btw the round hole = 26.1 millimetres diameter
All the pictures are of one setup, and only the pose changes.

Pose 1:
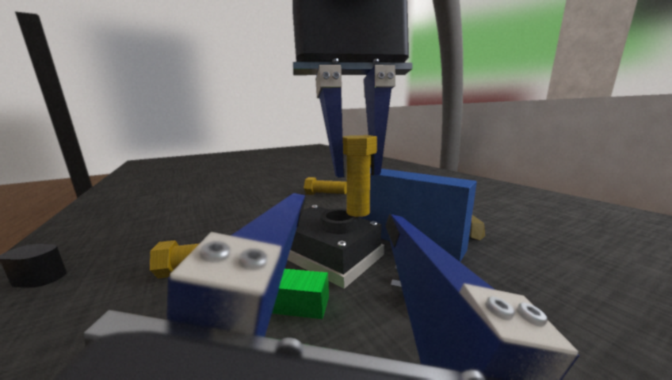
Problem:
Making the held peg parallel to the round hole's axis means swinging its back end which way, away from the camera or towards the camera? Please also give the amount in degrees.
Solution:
0°
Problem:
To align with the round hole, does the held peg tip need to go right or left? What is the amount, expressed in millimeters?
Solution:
Left, 17 mm
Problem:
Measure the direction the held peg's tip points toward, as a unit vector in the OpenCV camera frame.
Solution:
[0.02, 0.96, 0.29]

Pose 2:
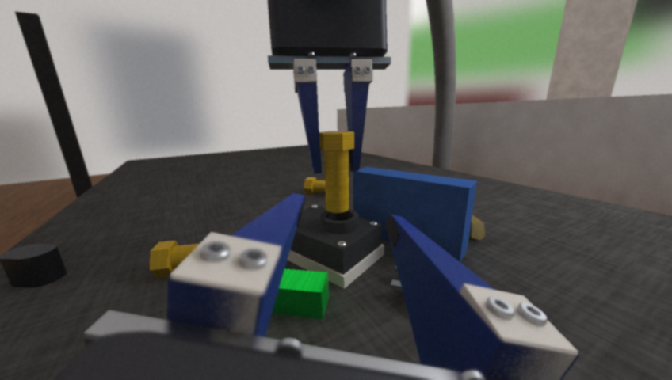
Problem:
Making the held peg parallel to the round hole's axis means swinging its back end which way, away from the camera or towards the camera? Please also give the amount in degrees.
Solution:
0°
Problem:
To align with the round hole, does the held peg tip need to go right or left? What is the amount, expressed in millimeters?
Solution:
Right, 2 mm
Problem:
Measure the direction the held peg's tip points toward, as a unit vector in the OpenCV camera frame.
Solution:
[0.02, 0.96, 0.29]

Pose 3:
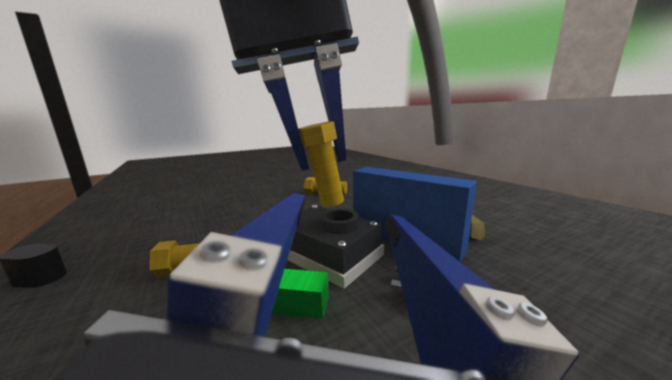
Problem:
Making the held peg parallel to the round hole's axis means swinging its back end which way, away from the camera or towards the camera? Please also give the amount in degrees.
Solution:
Away, 2°
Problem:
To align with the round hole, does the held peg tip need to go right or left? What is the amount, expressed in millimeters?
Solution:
Right, 6 mm
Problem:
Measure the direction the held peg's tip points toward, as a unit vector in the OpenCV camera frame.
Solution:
[0.20, 0.93, 0.32]

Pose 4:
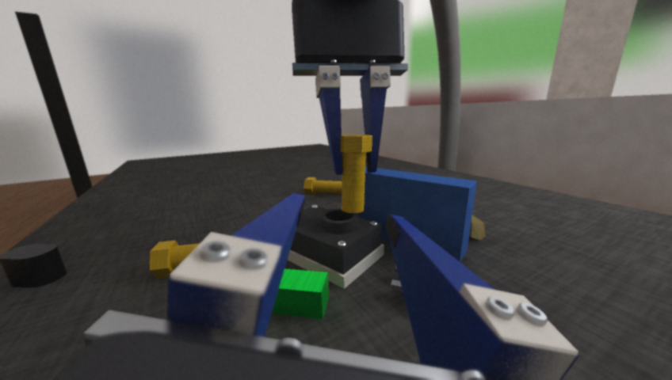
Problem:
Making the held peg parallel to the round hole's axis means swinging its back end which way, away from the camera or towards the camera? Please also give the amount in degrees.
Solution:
Towards, 2°
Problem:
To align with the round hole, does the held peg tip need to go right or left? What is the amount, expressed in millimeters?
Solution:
Left, 13 mm
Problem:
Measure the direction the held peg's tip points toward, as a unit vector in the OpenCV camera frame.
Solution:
[0.00, 0.97, 0.26]

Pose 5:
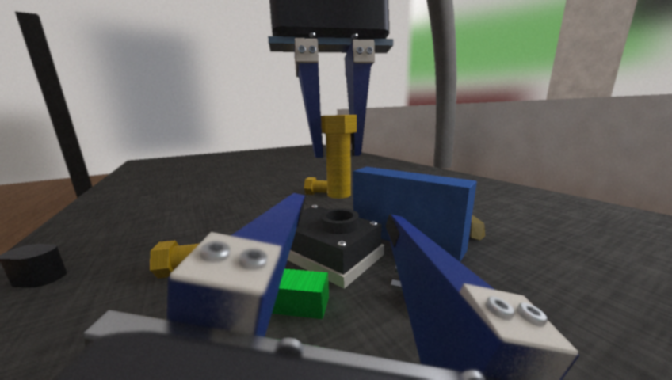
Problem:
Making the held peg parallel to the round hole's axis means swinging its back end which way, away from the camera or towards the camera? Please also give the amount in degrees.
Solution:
0°
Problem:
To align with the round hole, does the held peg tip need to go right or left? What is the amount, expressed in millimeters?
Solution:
0 mm
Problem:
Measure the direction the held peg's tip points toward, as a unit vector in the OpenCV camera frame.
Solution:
[0.02, 0.96, 0.29]

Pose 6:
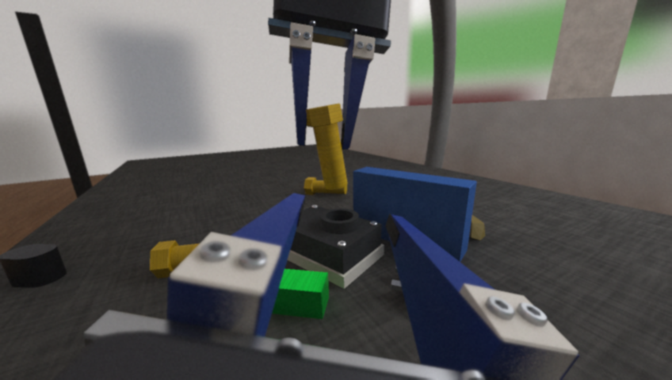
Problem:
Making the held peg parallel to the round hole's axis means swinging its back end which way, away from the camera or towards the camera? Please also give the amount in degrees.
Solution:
Away, 3°
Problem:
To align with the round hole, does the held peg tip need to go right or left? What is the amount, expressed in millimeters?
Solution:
Right, 3 mm
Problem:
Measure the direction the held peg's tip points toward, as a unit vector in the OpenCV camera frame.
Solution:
[0.17, 0.93, 0.33]

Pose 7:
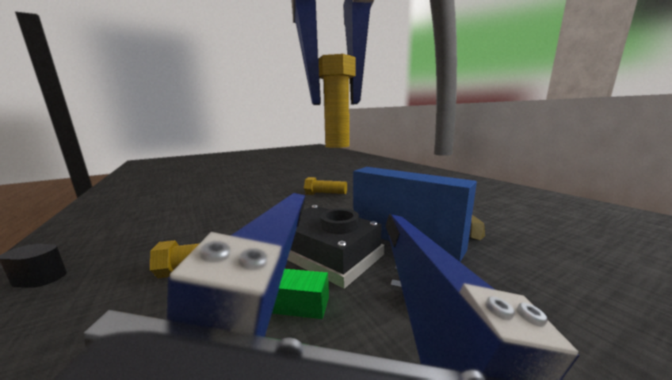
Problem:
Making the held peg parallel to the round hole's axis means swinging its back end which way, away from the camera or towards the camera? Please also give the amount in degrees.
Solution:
Towards, 1°
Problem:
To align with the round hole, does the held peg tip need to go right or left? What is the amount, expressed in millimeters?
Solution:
Right, 1 mm
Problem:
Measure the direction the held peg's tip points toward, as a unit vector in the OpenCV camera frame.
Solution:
[0.02, 0.96, 0.26]

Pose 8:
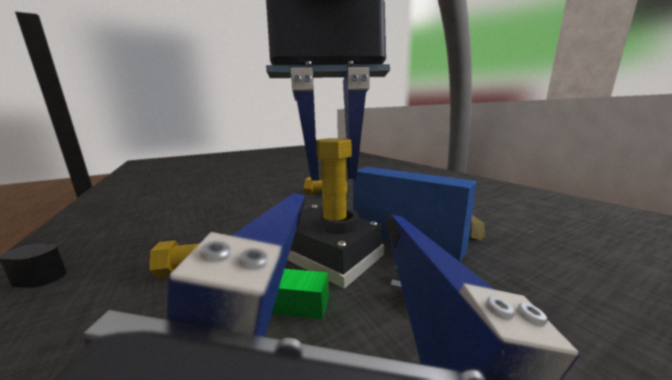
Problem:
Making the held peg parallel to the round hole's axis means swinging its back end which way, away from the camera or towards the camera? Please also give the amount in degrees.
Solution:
0°
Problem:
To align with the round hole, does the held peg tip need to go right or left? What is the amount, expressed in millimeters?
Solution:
Right, 4 mm
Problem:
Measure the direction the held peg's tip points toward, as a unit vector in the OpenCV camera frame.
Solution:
[0.02, 0.96, 0.29]
